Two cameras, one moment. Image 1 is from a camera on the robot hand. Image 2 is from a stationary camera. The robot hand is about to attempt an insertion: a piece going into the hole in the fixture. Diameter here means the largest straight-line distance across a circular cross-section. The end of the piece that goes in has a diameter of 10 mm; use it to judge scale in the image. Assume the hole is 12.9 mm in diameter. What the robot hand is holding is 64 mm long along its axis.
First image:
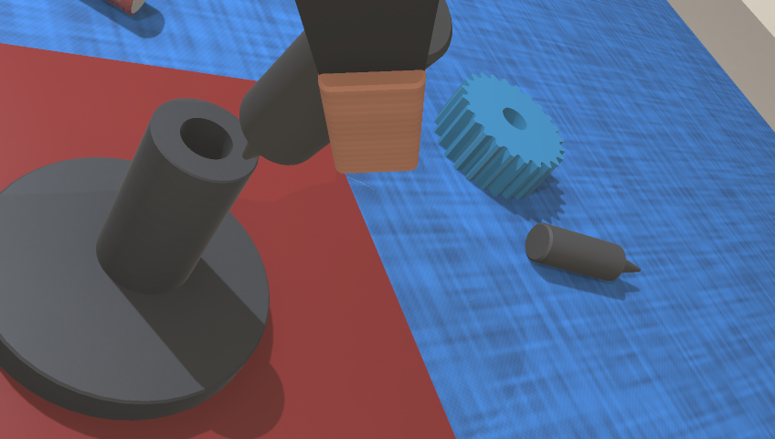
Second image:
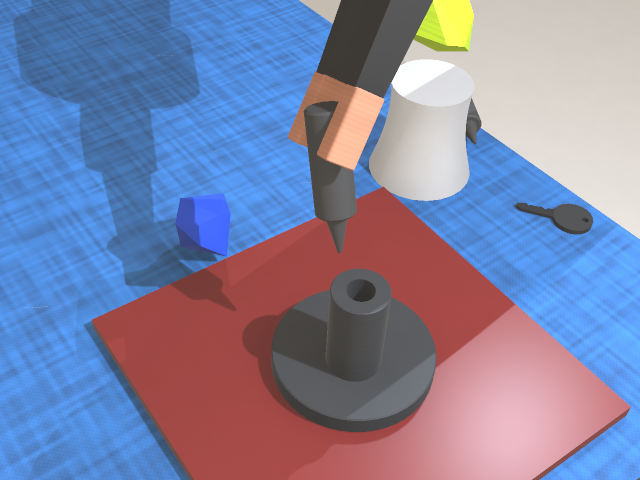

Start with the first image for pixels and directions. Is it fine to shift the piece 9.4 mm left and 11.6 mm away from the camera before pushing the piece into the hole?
No. Swing the piece's tail end 8° left and 20° away from the camera, pivoting on its tip. Then make that move, and slide it straight in.
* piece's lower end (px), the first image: (246, 155)
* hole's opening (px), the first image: (206, 138)
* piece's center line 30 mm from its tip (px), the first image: (307, 99)
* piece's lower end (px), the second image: (339, 251)
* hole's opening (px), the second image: (360, 290)
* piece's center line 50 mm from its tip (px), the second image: (328, 140)
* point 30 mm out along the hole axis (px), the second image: (366, 240)
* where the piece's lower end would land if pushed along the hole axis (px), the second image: (338, 270)
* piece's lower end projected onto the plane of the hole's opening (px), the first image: (227, 188)
